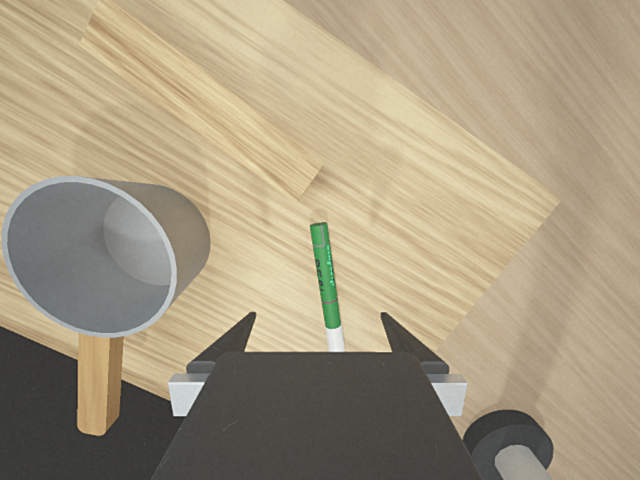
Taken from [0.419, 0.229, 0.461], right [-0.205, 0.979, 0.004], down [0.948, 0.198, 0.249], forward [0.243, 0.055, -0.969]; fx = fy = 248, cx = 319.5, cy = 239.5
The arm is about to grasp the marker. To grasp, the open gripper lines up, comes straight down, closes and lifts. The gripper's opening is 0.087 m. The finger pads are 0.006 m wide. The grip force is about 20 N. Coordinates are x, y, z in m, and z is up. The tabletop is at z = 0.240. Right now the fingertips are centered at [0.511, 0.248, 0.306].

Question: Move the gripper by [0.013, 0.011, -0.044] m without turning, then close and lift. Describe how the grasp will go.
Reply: The fingers miss it, and close on air.

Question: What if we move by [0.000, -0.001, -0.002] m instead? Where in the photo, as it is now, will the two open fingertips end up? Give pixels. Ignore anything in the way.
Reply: [255, 312] and [377, 312]

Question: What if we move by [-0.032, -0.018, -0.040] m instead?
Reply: [251, 250] and [357, 250]
